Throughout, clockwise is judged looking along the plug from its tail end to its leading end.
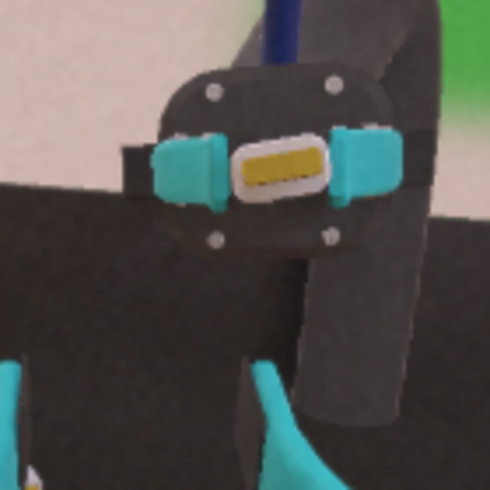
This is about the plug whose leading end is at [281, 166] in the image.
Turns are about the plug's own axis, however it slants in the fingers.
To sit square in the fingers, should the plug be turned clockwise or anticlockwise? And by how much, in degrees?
7° anticlockwise
